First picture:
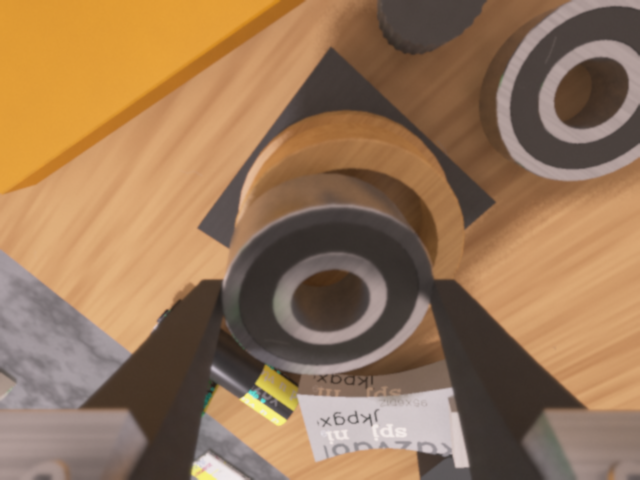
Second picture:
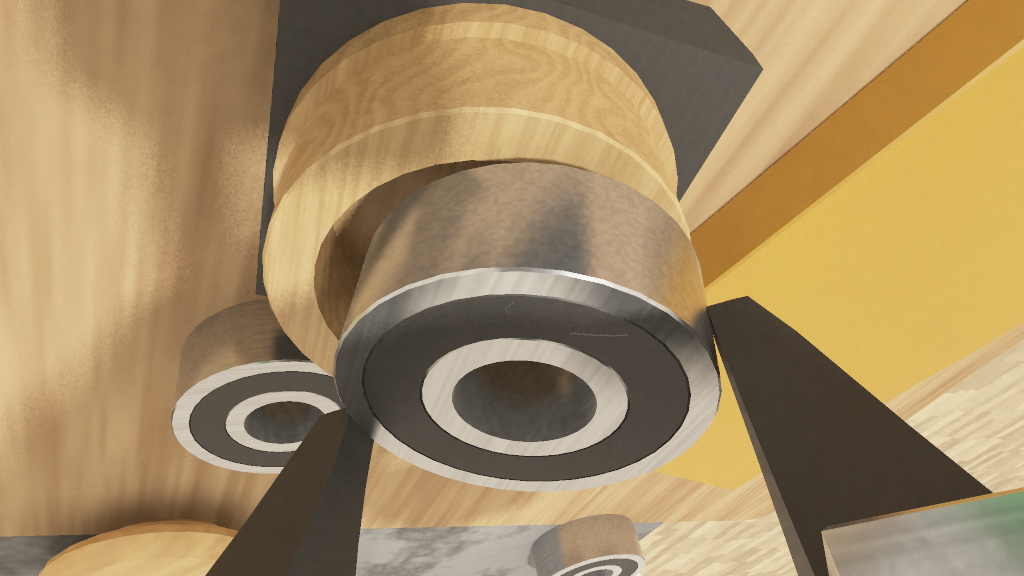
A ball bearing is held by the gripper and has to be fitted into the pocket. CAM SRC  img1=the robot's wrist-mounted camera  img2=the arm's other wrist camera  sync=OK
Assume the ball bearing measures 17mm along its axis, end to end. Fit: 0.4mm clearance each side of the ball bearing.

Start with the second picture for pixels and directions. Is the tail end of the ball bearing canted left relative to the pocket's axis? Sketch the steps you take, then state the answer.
Leading end at [530, 299]
10 mm back along its center line: [526, 359]
If it were straight, that would be at [536, 357]
The difference has a component of 10.0 px left
At about 8.03 px/mm, that's 10.0 / 8.03 = 1.2 mm
Its tail end leans asin(1.2 / 10) = 7° that way, so its leading end points right
Answer: yes

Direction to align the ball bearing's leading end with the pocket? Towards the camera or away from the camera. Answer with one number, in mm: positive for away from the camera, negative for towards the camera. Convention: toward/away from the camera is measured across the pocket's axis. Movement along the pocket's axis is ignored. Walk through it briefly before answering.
The second picture: leading end at [530, 299], pocket at [481, 297]
The first picture: leading end at [321, 259], pocket at [348, 254]
Let g be the gap along the axis, d the offset away from the second picture's camera, and s the offset to the right in the second picture
s ≈ 6.7 mm
In the second picture it looks 0.5 mm out along the axis: 0.72 g + 0.69 d - 0.04 s = 0.5
In the first picture it looks 0.5 mm out along the axis: 0.52 g - 0.76 d - 0.38 s = 0.5
Solving: g = 3.0 mm, d = -2.0 mm
Answer: 2.0

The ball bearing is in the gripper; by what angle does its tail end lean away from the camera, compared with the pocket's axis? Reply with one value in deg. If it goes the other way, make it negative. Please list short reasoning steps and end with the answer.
Leading end at [530, 299]
10 mm back along its center line: [526, 359]
If it were straight, that would be at [536, 357]
The difference has a component of 1.0 px away from the camera
At about 5.03 px/mm, that's 1.0 / 5.03 = 0.2 mm
Its tail end leans asin(0.2 / 10) = 1° that way, so its leading end points towards the camera
Answer: 1
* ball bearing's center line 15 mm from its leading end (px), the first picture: [329, 297]
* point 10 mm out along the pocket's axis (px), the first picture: [351, 276]
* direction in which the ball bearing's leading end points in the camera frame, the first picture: [-0.12, -0.50, 0.86]
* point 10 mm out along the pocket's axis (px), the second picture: [483, 352]
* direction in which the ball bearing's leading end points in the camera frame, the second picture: [0.07, -0.72, 0.69]
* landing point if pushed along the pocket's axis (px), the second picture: [529, 284]
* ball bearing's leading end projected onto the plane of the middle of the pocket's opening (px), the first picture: [321, 253]
